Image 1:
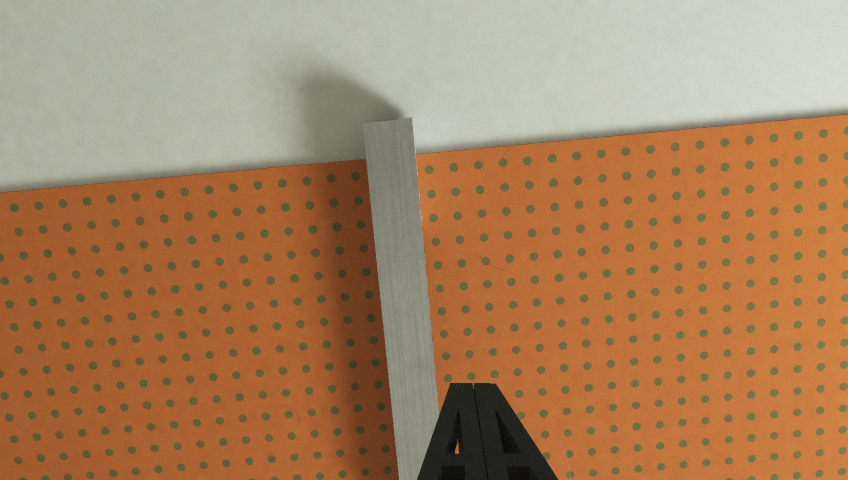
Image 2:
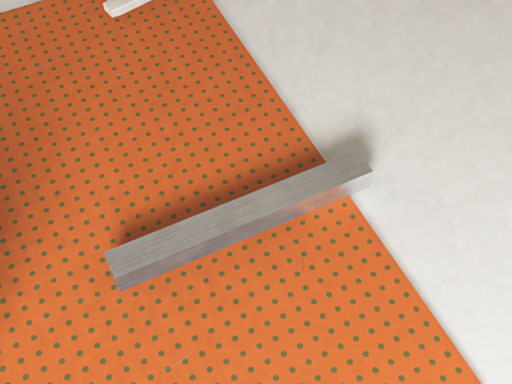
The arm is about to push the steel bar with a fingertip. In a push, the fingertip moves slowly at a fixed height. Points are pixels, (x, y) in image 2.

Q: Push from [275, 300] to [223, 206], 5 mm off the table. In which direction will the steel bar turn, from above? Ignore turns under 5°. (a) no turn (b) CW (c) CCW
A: b
